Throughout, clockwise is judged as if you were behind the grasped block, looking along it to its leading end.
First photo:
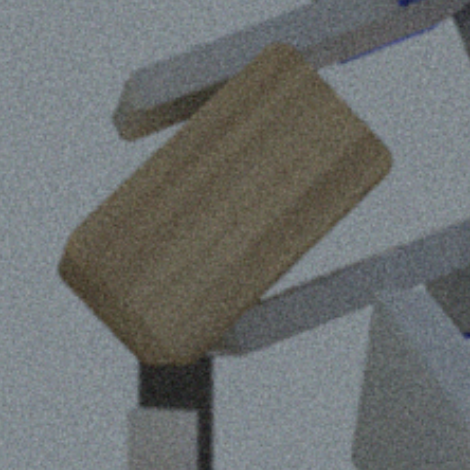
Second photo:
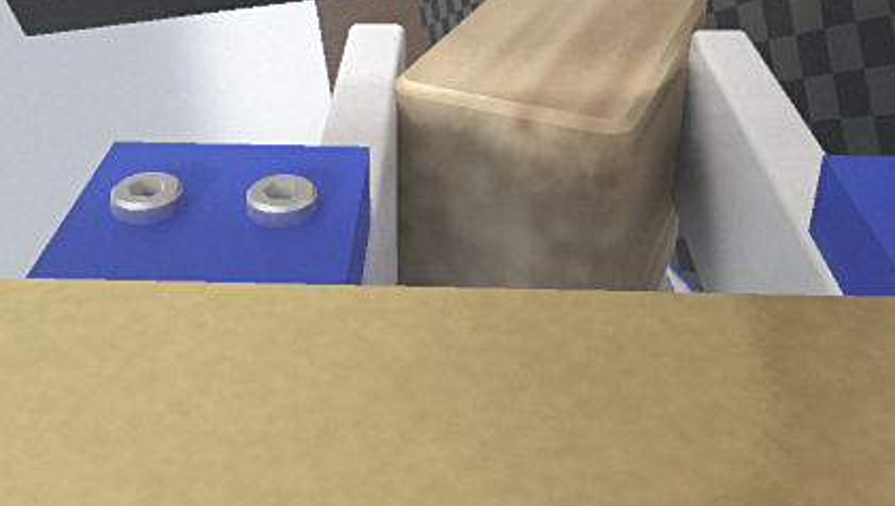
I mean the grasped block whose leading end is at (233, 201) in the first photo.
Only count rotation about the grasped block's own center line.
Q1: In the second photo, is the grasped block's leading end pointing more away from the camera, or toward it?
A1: away
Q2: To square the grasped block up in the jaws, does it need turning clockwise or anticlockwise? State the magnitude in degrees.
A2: anticlockwise, 22°
